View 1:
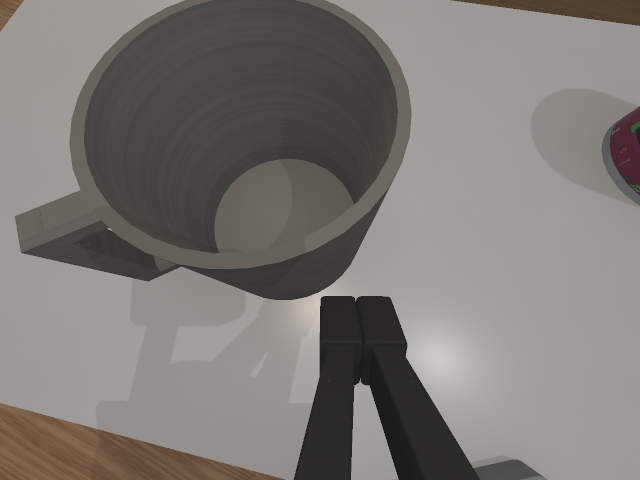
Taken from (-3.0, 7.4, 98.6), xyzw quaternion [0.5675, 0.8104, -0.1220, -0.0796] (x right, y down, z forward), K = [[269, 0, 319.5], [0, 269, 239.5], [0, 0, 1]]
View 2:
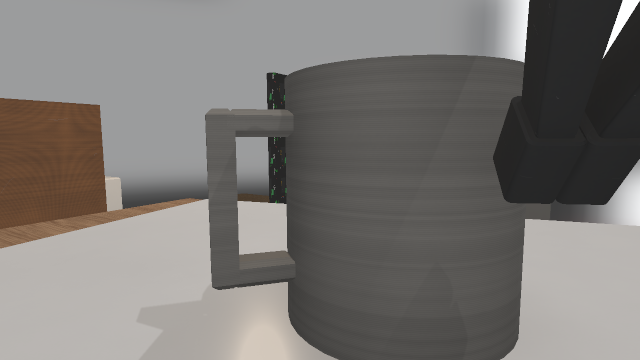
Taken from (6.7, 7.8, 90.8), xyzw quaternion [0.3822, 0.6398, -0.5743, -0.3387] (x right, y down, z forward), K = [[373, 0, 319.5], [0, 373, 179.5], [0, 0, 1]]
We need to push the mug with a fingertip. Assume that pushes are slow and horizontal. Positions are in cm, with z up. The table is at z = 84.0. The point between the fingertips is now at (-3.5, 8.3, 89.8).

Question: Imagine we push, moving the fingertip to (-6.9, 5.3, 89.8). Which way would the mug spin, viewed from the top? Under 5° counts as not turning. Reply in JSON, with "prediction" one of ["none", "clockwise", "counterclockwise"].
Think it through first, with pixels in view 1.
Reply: The push goes from (354, 315) to (303, 194).
In view 1, it goes mostly up.
The center of mass is at (263, 199). Projected to the push's height, it's at (251, 174).
The push's line passes right of the center of mass.
Pushing up, right of the center of mass, turns it counterclockwise.
Answer: {"prediction": "counterclockwise"}

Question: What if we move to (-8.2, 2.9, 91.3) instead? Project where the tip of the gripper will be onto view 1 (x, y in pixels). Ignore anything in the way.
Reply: (246, 120)

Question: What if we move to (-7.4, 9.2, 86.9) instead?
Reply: (391, 240)

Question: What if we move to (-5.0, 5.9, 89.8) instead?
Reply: (300, 247)

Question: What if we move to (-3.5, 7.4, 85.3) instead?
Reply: (324, 310)

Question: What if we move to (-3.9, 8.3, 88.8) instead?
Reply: (354, 305)

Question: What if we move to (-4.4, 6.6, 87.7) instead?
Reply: (315, 280)

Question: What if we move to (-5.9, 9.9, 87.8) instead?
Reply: (402, 273)
